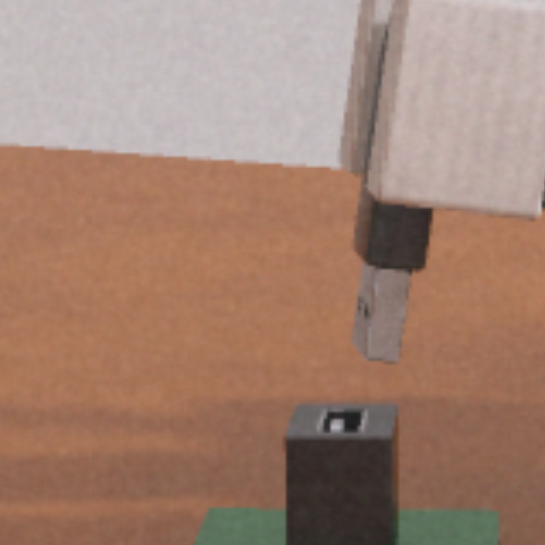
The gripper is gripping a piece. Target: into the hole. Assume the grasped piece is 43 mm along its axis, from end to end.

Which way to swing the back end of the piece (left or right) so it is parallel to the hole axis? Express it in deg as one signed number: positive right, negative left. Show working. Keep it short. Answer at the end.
Tip at (374, 353)
10 mm back along its center line: (385, 276)
If it were straight, that would be at (374, 275)
The difference has a component of 11.5 px right
At about 7.9 px/mm, that's 11.5 / 7.9 = 1.5 mm
Its back end leans asin(1.5 / 10) = 9° that way, so its tip points left
Answer: -9

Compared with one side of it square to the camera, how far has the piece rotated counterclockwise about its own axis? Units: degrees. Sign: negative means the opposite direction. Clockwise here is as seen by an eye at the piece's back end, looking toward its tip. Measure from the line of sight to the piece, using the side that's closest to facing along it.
+10

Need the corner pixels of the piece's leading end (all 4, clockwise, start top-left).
(350, 342), (384, 346), (399, 364), (363, 360)

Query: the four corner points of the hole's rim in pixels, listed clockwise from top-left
(327, 410), (364, 411), (358, 431), (321, 430)

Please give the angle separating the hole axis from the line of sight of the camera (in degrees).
78°

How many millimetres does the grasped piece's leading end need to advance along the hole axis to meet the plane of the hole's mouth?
8.8 mm

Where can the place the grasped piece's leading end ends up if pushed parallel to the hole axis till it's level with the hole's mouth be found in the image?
(374, 421)
